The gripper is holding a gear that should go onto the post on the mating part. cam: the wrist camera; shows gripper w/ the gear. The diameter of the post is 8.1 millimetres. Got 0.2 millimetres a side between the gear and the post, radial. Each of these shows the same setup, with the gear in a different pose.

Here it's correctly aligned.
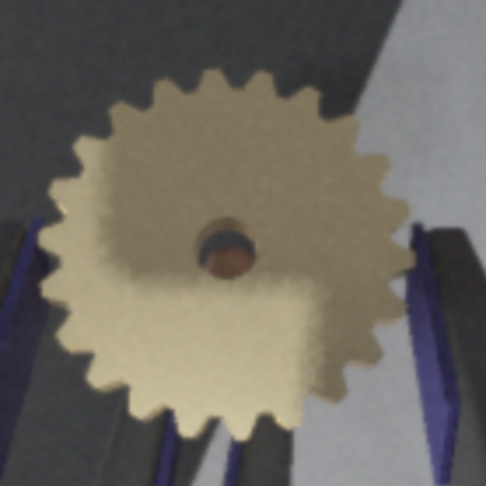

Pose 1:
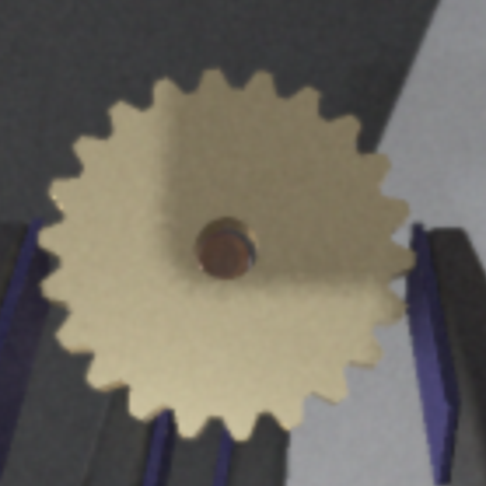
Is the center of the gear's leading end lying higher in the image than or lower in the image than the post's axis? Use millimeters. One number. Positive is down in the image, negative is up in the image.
0.6

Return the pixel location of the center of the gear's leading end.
(228, 259)

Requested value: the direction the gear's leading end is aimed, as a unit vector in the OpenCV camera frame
[0.01, 0.18, 0.98]

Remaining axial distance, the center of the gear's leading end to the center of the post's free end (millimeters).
Unclear from nearly end-on: probably 0 to 9 mm. A look from the side would help.

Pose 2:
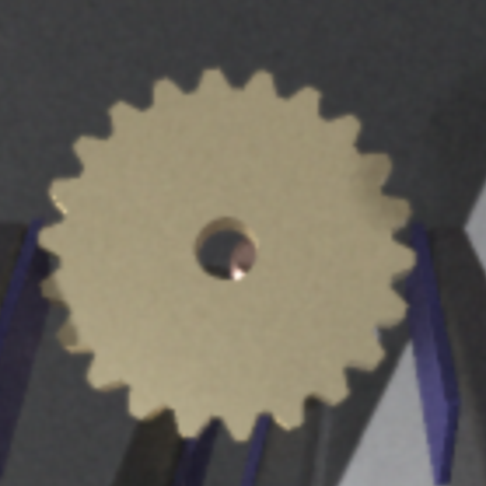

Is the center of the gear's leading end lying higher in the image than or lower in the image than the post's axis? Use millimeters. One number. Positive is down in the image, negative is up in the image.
0.3

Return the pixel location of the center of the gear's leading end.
(228, 259)

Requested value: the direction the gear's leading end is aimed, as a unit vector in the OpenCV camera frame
[0.01, 0.18, 0.98]

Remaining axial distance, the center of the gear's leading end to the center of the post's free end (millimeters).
Unclear from nearly end-on: probably 0 to 12 mm. A look from the side would help.

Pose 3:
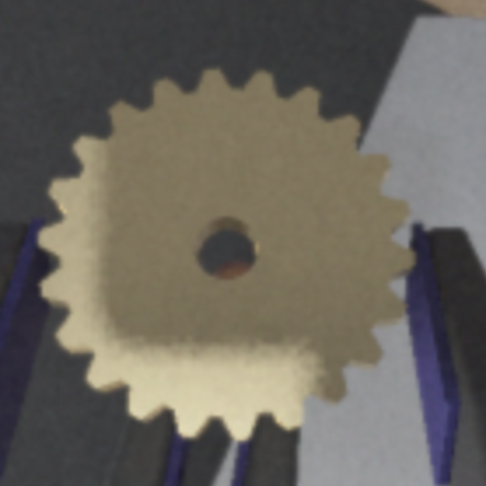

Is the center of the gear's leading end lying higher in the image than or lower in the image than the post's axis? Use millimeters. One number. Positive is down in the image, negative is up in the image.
-1.0

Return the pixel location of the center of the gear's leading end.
(228, 259)

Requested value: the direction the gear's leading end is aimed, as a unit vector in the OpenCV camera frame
[0.01, 0.18, 0.98]

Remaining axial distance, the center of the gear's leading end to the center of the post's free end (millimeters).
Unclear from nearly end-on: probably 2 to 20 mm. A look from the side would help.

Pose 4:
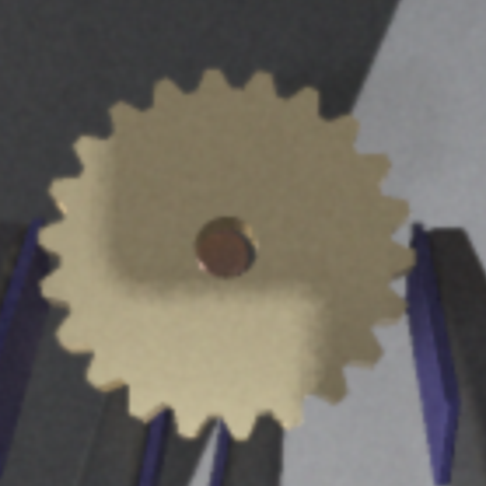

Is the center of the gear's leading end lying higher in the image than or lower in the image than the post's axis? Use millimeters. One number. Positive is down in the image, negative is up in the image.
1.5

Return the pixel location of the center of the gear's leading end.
(228, 259)

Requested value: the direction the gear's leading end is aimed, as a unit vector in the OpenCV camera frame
[0.01, 0.20, 0.98]

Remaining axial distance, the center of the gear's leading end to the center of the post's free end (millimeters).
Unclear from nearly end-on: probably 0 to 11 mm. A look from the side would help.

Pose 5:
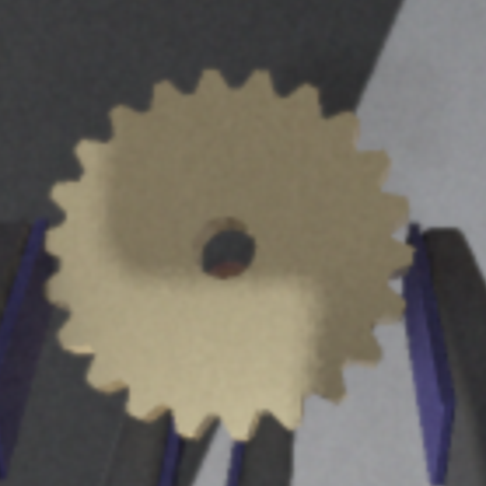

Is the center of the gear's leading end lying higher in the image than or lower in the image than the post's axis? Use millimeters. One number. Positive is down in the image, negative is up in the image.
-2.2

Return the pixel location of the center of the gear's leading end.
(230, 259)

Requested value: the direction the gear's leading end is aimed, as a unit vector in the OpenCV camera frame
[0.10, 0.19, 0.98]

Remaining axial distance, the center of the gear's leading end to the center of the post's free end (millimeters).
Unclear from nearly end-on: probably 0 to 19 mm. A look from the side would help.

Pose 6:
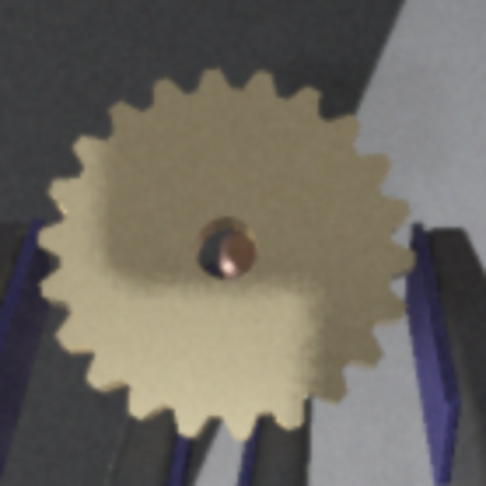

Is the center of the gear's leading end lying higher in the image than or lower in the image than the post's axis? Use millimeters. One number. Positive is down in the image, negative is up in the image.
2.3

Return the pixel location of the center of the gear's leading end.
(228, 259)

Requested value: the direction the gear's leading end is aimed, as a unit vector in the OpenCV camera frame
[0.01, 0.18, 0.98]

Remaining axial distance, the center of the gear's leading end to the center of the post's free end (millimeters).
Unclear from nearly end-on: probably 0 to 14 mm. A look from the side would help.

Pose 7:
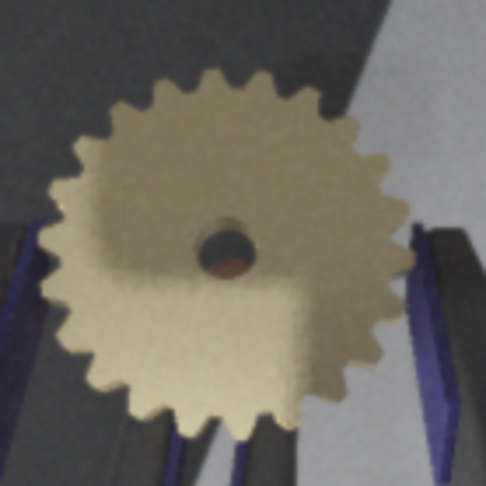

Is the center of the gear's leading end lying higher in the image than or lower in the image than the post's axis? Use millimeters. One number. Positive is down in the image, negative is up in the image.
-1.6

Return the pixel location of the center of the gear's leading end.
(228, 259)

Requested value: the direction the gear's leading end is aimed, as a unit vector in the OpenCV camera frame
[0.01, 0.18, 0.98]

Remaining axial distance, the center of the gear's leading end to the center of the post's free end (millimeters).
Unclear from nearly end-on: probably 0 to 18 mm. A look from the side would help.
